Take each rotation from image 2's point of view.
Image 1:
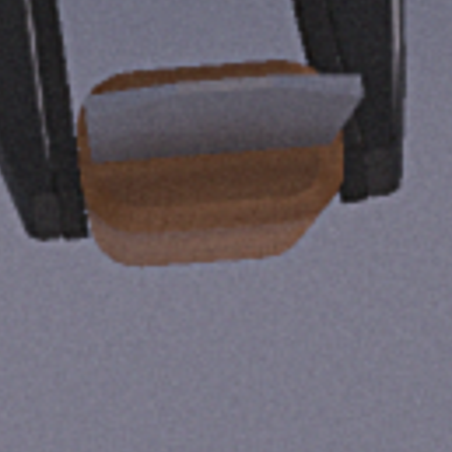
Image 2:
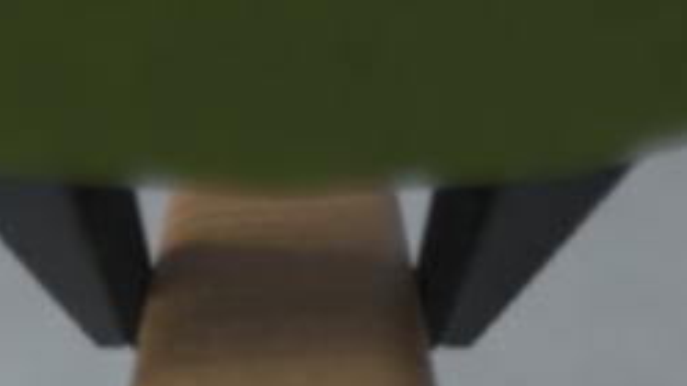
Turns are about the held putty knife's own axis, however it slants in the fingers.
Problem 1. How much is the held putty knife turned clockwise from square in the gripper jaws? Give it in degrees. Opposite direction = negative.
-3.3
